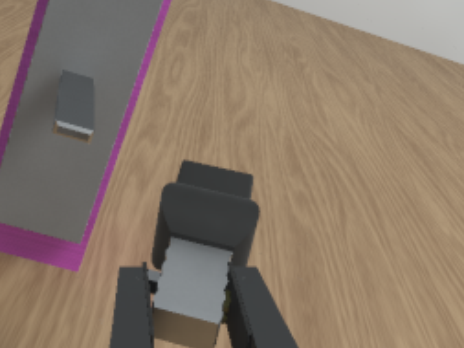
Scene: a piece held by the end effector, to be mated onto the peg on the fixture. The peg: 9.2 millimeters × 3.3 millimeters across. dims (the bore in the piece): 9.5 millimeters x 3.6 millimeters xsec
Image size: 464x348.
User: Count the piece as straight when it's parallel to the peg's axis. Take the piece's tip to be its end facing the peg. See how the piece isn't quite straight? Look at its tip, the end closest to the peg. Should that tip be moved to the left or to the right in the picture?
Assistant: Left

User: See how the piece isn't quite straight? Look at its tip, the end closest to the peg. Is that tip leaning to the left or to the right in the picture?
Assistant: Right

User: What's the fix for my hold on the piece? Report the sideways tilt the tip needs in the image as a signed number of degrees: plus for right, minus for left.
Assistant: -17°

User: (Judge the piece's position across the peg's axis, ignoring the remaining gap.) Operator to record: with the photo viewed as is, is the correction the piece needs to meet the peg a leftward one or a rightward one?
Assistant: Leftward

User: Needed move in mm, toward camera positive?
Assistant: 12 mm

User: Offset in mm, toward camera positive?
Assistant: -12 mm

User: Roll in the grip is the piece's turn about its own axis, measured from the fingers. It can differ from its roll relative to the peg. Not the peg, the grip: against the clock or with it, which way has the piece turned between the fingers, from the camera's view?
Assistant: with

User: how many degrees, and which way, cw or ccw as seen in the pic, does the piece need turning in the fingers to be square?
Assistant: 5° ccw

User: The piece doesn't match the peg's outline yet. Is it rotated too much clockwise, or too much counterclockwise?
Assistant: It's rotated too much counterclockwise.

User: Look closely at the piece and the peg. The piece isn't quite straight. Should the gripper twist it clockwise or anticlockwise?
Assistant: clockwise

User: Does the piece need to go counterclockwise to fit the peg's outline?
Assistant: No

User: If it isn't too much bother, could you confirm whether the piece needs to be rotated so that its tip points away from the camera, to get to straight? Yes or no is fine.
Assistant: Yes
